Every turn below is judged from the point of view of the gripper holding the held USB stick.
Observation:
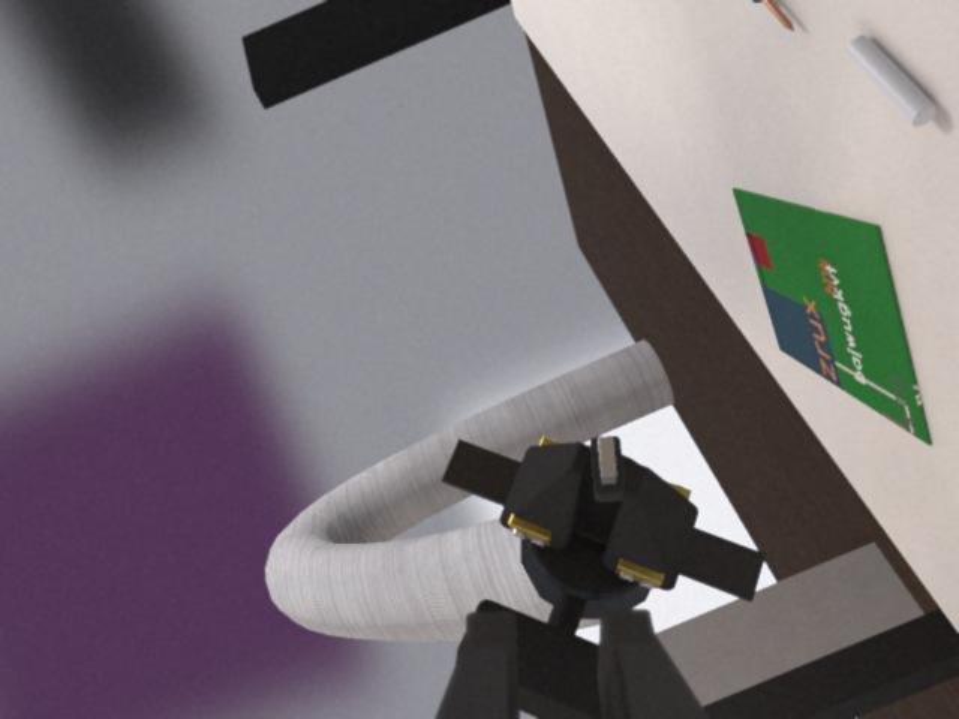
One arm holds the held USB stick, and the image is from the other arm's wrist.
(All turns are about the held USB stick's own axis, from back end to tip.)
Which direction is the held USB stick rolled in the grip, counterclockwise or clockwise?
clockwise
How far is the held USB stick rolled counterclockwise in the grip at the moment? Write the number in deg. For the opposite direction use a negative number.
-24
